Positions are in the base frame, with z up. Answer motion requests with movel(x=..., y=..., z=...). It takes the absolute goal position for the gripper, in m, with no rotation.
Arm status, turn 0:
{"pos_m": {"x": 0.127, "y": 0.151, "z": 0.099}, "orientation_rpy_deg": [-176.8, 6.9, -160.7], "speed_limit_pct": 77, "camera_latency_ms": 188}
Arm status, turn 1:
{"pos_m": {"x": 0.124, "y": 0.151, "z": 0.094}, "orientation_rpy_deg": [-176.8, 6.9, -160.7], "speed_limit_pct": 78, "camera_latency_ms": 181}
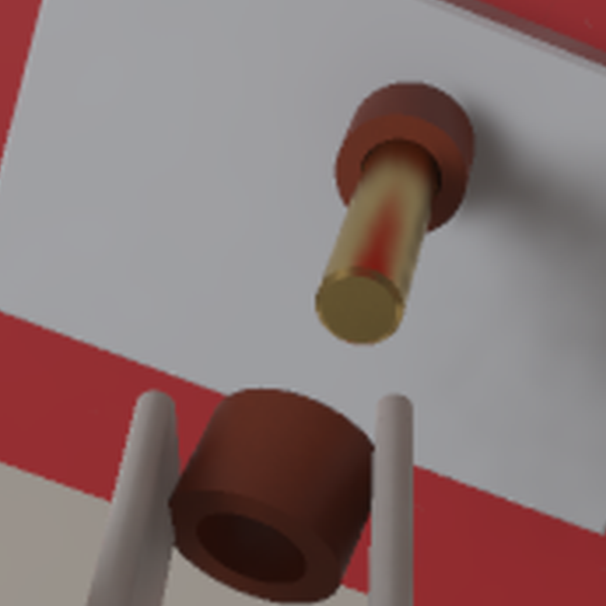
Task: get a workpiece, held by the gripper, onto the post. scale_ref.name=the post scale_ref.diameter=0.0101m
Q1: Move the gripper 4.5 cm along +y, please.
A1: movel(x=0.124, y=0.196, z=0.094)

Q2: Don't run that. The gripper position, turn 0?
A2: {"x": 0.127, "y": 0.151, "z": 0.099}

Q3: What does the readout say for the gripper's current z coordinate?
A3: 0.094

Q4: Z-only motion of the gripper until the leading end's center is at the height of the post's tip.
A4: movel(x=0.124, y=0.151, z=0.065)
